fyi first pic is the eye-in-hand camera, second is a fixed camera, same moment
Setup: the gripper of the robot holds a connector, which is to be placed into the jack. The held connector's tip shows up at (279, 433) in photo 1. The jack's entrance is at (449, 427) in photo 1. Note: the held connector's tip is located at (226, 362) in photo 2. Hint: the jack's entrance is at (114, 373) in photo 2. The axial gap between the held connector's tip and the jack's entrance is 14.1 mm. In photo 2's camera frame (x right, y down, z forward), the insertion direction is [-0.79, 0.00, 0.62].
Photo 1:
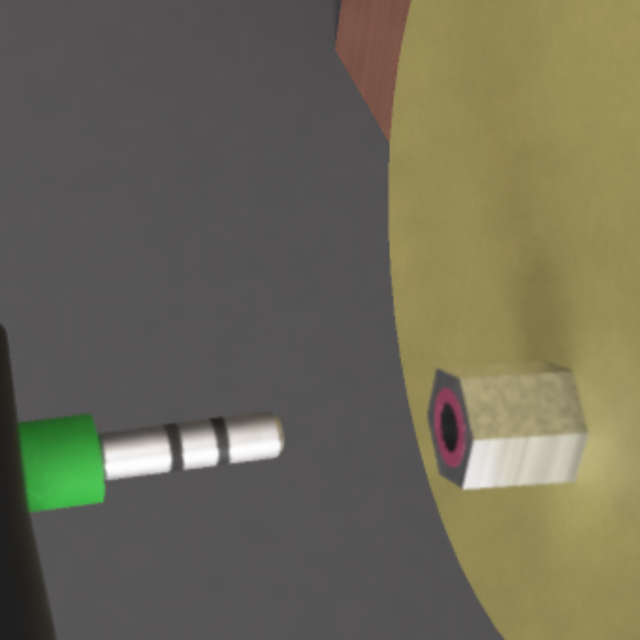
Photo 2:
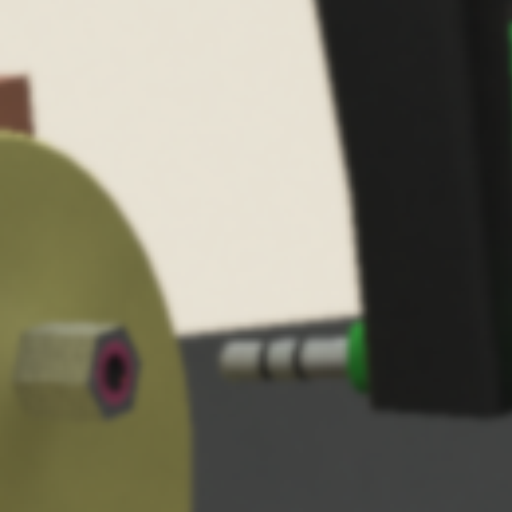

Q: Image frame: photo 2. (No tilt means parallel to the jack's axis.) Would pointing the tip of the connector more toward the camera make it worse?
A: Yes

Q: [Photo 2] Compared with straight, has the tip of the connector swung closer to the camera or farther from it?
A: closer

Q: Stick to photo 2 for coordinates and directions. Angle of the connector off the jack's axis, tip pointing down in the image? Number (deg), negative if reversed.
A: 3

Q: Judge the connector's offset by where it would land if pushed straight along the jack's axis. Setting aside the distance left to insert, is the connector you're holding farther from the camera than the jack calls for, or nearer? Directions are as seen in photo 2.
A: Nearer

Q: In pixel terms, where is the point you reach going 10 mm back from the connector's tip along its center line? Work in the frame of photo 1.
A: (148, 450)

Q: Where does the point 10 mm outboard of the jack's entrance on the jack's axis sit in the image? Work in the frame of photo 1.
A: (322, 435)

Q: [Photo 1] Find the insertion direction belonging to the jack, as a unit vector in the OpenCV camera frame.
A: [1.00, -0.06, 0.06]

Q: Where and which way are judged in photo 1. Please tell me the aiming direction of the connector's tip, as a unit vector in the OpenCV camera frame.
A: [0.99, -0.12, 0.07]

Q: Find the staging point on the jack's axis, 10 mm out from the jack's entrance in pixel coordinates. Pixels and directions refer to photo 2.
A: (203, 375)

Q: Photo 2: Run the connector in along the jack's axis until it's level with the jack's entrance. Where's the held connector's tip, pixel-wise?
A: (100, 358)

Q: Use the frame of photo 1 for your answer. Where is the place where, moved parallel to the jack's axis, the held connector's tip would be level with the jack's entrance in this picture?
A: (462, 421)

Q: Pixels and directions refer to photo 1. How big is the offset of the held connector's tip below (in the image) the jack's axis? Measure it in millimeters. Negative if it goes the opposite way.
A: -0.4
